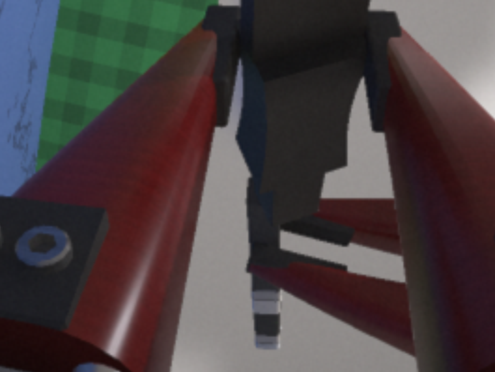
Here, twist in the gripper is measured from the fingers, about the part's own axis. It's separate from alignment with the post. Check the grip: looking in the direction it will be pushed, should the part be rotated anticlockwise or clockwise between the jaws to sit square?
It should be rotated clockwise between the jaws.

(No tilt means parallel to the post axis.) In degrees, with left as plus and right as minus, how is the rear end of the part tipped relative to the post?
-2.3°

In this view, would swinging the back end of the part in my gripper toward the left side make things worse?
No

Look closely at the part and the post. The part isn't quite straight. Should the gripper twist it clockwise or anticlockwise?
clockwise

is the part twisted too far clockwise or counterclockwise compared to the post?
counterclockwise

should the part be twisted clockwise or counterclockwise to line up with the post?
clockwise

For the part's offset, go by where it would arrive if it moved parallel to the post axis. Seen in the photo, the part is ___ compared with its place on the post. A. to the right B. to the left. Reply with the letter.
A

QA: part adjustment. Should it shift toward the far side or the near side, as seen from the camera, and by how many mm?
Far side, 7.8 mm

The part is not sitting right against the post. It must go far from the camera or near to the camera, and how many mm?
Far from the camera, by 7.8 mm.
